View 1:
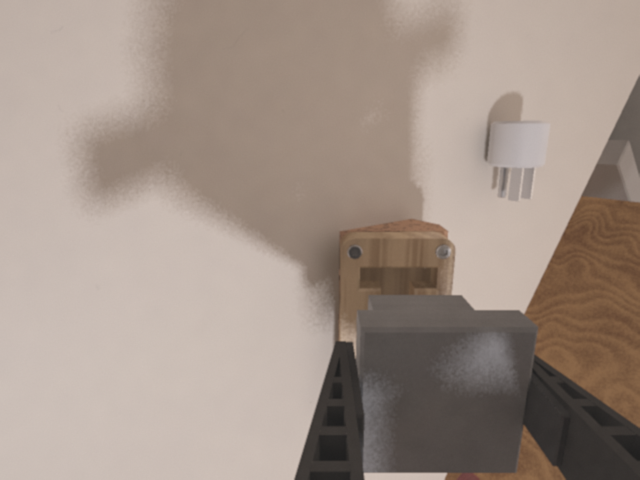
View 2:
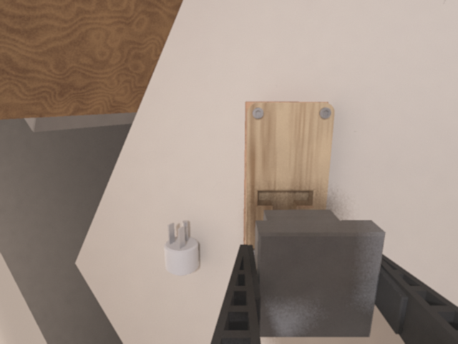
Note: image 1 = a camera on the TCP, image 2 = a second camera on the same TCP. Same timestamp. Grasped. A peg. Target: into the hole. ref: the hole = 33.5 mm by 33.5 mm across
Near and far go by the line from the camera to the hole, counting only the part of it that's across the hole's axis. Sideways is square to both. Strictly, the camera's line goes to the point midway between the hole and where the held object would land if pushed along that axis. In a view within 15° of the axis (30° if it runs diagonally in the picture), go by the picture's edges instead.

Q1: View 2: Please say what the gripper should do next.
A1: It's lined up and straight, so slide it straight in.
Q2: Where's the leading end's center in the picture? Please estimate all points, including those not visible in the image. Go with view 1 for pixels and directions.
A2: (411, 335)
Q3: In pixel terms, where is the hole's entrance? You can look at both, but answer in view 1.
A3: (397, 304)
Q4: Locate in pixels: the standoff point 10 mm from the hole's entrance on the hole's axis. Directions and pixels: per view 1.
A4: (402, 314)
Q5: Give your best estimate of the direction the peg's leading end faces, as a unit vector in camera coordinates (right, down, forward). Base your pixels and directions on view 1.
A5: [0.00, -0.25, 0.97]
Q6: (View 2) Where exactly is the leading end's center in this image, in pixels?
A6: (294, 239)
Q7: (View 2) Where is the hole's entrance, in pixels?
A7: (284, 217)
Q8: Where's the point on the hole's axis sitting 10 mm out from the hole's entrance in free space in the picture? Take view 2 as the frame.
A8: (287, 224)
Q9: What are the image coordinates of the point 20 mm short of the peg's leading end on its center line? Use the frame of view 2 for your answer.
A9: (304, 260)
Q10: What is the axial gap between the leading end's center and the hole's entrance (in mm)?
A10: 28
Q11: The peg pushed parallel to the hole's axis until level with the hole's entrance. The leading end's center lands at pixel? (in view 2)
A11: (284, 217)
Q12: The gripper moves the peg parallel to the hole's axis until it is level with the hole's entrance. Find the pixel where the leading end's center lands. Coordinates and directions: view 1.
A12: (397, 304)
